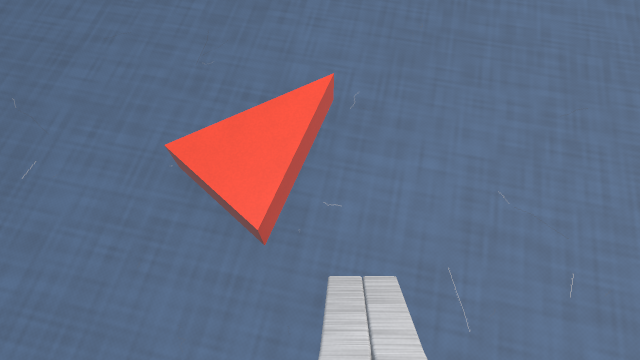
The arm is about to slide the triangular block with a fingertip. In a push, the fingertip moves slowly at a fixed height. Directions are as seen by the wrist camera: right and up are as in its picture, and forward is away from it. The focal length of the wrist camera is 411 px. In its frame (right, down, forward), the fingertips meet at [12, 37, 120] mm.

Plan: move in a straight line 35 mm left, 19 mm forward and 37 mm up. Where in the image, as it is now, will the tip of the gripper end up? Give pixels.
[250, 182]

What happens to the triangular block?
It slides, and turns clockwise by about 35° (seen from above).

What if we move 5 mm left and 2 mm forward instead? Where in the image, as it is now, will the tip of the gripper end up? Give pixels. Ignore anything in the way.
[343, 306]

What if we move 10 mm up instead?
[361, 273]

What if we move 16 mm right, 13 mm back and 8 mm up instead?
[427, 294]

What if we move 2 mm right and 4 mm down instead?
[366, 322]

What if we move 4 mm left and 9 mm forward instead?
[345, 299]
